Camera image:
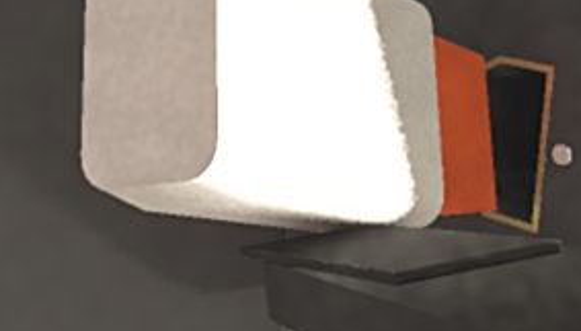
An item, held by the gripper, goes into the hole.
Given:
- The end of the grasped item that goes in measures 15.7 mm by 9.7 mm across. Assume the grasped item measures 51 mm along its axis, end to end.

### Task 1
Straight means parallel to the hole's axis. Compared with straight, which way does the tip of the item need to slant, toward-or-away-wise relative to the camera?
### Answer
Toward the camera

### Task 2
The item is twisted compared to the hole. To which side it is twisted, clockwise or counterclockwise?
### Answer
Counterclockwise

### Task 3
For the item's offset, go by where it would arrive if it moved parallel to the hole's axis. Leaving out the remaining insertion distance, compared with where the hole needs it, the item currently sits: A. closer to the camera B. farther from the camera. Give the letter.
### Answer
B

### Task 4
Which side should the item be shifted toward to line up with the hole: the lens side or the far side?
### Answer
the lens side

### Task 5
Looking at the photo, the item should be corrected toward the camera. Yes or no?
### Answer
Yes

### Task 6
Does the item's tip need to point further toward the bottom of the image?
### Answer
No
